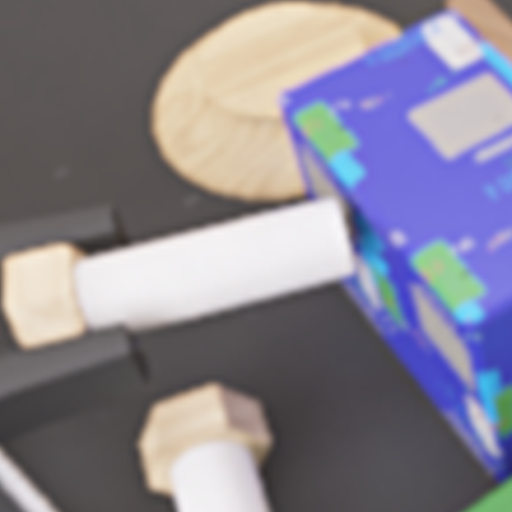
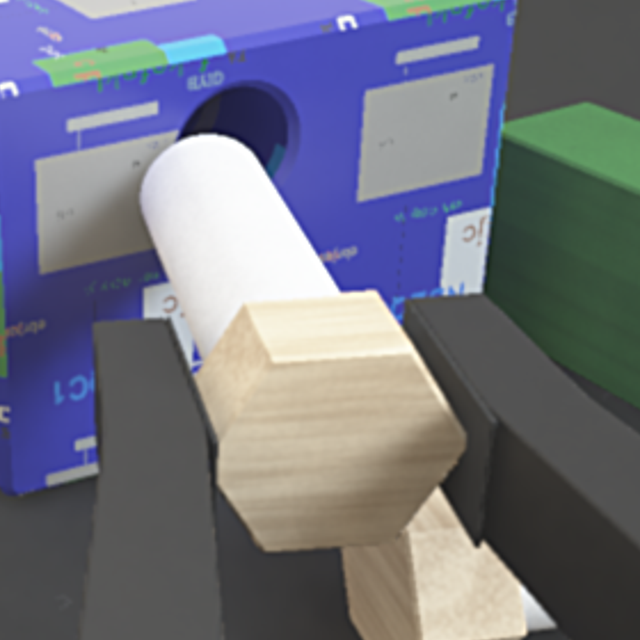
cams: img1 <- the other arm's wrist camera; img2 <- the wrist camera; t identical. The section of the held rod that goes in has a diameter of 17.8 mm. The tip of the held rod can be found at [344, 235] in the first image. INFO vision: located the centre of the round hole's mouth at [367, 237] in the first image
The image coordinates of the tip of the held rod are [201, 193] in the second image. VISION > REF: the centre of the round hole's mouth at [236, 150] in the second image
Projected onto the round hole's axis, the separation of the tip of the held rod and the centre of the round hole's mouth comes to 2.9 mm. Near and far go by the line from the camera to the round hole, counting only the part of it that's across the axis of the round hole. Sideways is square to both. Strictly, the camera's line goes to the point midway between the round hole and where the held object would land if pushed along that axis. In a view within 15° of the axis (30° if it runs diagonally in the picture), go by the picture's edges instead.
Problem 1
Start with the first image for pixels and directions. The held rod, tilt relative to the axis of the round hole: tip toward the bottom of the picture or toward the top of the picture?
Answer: down

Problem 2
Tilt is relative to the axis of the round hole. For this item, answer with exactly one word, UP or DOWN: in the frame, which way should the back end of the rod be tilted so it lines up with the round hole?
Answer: DOWN

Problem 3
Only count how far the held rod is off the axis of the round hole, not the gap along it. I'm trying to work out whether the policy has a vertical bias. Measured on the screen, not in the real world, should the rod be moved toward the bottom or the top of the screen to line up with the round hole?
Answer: Bottom

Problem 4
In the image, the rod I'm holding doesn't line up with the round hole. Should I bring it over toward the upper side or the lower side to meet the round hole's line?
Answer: lower

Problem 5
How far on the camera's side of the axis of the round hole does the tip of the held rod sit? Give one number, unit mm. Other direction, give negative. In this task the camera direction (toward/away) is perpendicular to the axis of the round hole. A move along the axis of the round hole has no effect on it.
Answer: -7.8

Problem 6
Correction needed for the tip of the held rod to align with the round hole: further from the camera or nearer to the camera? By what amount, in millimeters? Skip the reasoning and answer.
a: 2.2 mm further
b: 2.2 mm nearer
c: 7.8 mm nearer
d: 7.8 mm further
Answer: c

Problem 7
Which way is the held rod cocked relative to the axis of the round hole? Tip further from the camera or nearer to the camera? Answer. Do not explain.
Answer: nearer

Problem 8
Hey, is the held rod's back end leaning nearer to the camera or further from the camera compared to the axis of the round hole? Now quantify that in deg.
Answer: further, 12°
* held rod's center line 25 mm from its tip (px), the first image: [237, 263]
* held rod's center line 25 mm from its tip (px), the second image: [238, 266]
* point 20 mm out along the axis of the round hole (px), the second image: [312, 197]
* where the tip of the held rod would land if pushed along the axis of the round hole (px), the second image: [192, 186]
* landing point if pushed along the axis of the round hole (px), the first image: [355, 230]

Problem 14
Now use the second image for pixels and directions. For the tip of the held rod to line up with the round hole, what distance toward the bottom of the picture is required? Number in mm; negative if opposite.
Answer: -7.8

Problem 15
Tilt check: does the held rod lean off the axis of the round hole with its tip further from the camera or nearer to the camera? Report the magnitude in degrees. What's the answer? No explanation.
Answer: further, 14°
